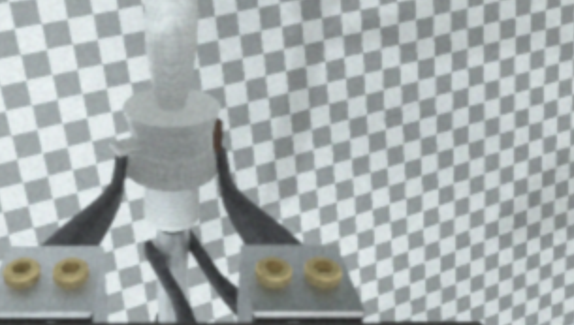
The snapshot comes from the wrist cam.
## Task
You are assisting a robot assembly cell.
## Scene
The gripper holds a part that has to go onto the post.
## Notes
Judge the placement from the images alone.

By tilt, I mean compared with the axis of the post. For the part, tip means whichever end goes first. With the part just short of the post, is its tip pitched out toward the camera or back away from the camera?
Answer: Out toward the camera
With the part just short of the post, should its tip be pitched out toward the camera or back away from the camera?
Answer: Back away from the camera
